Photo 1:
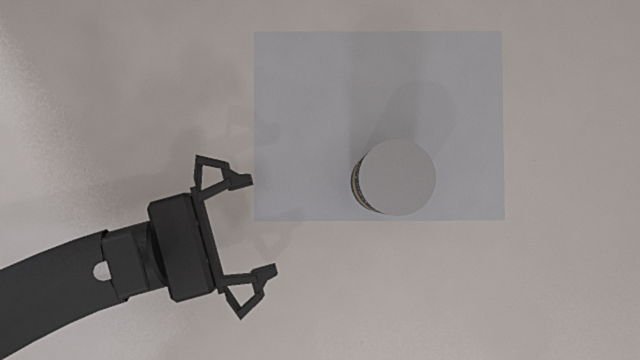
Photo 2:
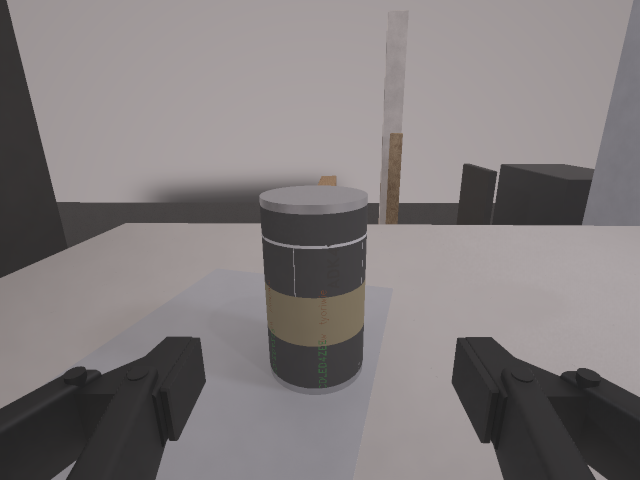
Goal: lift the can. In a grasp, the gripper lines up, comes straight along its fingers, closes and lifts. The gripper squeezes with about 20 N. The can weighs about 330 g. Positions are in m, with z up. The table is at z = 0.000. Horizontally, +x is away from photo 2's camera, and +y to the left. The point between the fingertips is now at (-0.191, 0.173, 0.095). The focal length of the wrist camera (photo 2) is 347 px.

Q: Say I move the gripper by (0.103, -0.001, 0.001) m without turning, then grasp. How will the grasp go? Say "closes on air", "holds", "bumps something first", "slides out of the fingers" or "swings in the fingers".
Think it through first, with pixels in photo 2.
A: Open fingertips: (262, 246) and (390, 245)
Their height above the table: 0.096 m
Way in: clear.
The fingers overlap it by 0.011 m from their tips.
They meet a corner or a slope.
That's too steep for friction to hold.
Answer: slides out of the fingers
